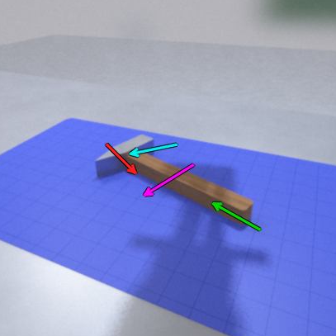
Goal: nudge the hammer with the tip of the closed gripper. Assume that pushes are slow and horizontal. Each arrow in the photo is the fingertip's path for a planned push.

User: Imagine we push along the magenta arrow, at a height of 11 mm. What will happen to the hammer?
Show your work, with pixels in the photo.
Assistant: The push goes from (193, 165) to (145, 194).
In the photo, it goes mostly left.
The center of mass is at (134, 156).
The push's line passes below the center of mass.
Pushing left, below the center of mass, turns it clockwise.
Answer: It slides, and turns clockwise by about 45° (seen from above).
